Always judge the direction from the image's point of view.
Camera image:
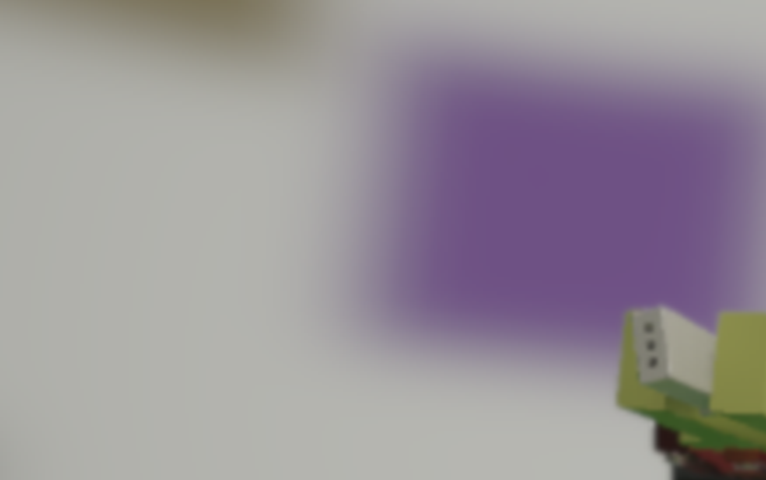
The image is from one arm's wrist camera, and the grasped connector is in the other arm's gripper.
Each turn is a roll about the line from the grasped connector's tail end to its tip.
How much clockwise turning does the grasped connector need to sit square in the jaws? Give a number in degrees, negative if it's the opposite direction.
13.6
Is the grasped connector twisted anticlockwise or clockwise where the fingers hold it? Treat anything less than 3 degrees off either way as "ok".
Anticlockwise
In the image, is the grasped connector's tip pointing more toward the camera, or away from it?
Toward
